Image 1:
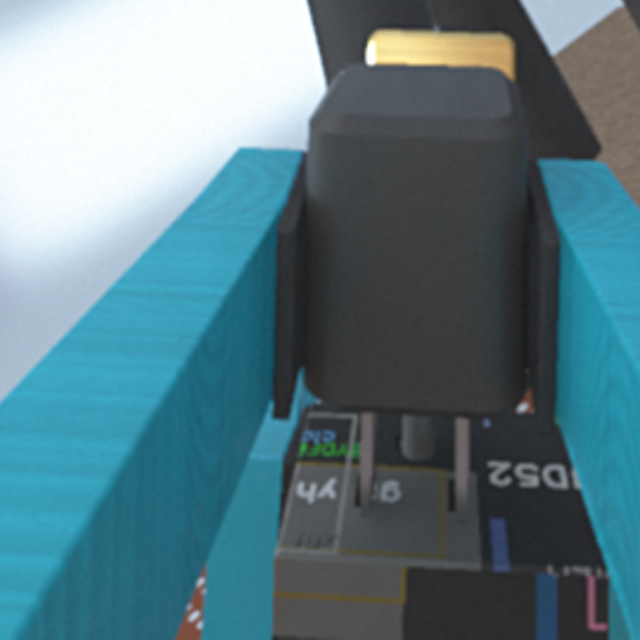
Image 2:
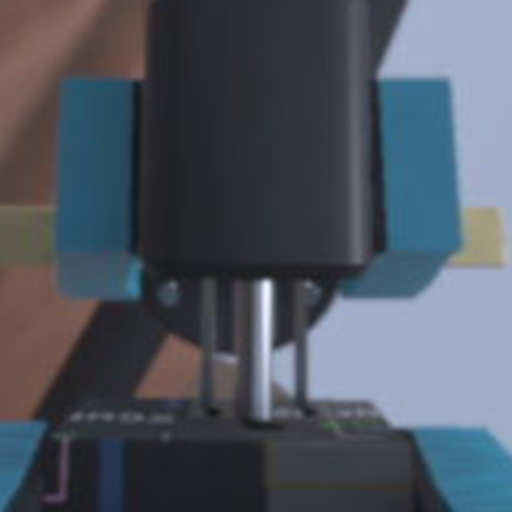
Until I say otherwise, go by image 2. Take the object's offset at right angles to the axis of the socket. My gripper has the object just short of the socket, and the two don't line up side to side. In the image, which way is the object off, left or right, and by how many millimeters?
Left, 1 mm
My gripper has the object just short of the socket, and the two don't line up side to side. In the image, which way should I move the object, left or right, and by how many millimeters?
Right, 1 mm
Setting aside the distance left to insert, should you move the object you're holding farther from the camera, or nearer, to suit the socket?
Nearer
